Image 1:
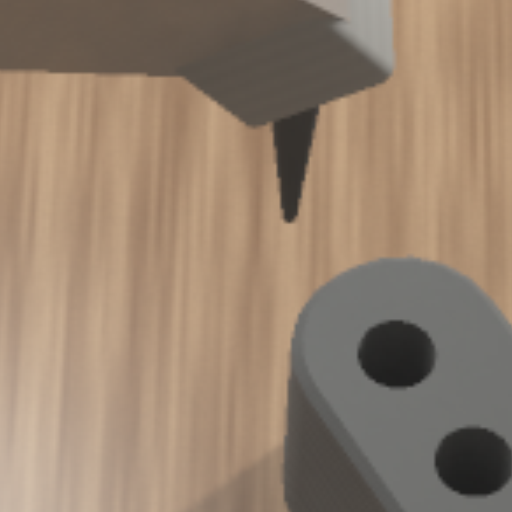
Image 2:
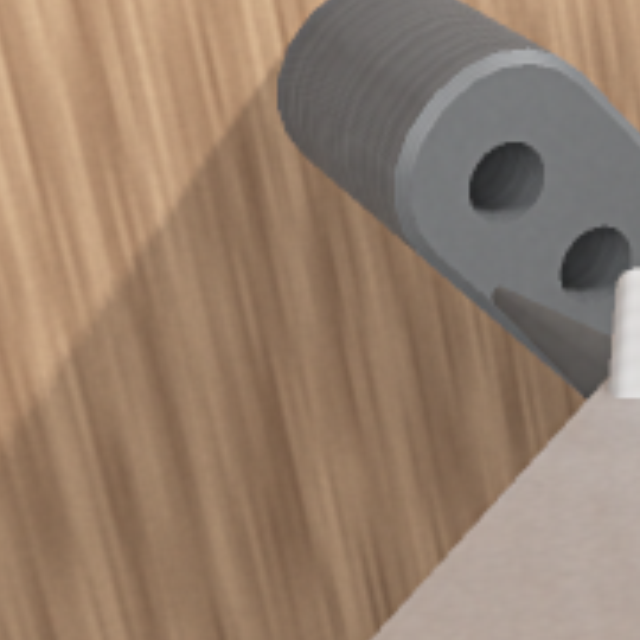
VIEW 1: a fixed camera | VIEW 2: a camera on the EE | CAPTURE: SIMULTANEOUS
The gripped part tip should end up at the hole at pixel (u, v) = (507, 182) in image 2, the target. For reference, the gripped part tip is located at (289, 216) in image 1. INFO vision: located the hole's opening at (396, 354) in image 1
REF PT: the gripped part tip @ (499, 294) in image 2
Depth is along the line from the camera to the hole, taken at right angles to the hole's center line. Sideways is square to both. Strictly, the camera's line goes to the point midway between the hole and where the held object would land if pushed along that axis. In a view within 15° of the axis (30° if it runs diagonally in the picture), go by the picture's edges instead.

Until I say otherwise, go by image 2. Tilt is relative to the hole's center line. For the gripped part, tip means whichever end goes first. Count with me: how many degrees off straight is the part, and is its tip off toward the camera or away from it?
4 degrees, away from the camera.

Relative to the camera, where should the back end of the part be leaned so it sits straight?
Away from the camera

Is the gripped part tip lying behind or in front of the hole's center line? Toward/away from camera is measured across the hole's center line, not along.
in front

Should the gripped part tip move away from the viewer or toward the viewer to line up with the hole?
away
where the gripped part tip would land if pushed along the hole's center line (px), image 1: (283, 328)
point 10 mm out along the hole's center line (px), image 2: (553, 215)
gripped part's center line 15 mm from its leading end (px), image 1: (293, 131)
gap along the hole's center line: 24.2 mm
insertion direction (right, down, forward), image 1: [-0.06, 0.48, 0.88]

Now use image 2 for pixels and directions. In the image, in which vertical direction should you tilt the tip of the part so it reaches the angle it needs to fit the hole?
Up

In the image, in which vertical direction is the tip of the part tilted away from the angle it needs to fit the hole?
Down

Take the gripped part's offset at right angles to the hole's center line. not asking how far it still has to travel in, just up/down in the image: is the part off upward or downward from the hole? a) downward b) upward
a
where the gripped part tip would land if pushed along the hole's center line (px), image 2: (389, 203)
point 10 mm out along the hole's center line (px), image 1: (402, 310)
